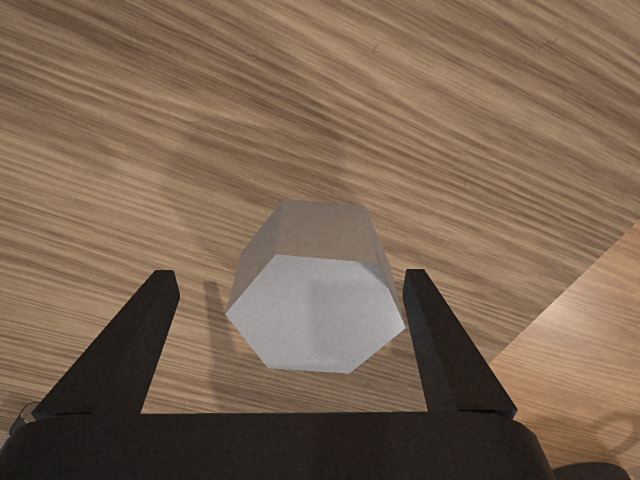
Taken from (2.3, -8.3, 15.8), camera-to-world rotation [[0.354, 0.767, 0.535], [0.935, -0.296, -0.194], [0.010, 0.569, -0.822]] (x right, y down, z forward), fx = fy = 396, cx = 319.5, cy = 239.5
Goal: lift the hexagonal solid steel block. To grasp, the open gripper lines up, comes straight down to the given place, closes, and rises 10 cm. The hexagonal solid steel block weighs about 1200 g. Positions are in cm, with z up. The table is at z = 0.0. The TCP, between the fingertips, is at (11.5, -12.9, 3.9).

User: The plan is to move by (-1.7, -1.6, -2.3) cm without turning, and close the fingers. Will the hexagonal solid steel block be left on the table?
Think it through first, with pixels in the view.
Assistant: Open fingertips: (138, 229) and (347, 229)
Their height above the table: 1.6 cm
Way in: a finger hits the hexagonal solid steel block at (351, 278).
Answer: Yes
